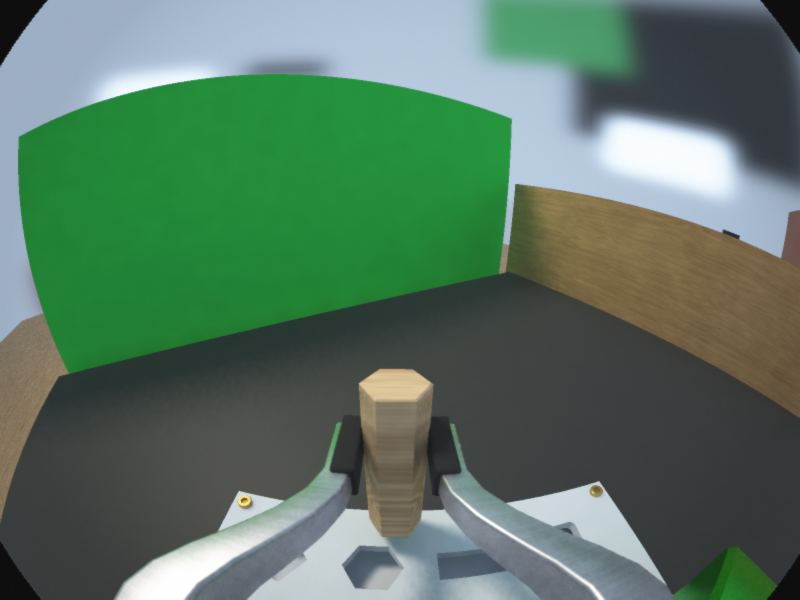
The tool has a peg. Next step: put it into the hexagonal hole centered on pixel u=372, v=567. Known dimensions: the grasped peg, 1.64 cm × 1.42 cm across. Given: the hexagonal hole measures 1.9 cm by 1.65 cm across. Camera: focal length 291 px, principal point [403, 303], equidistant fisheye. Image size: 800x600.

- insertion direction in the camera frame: [-0.02, 0.97, 0.25]

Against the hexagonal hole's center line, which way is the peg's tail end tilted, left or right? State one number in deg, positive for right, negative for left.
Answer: 0
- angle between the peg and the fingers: 90 degrees

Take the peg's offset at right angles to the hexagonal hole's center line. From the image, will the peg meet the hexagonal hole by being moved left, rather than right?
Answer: Yes

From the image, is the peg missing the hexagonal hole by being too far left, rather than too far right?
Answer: No

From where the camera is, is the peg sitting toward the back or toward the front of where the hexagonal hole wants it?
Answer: back
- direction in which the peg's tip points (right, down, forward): [-0.02, 0.97, 0.24]
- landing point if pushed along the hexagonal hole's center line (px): [395, 531]
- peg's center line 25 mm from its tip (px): [395, 471]
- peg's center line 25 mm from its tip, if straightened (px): [395, 471]
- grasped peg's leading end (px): [395, 520]
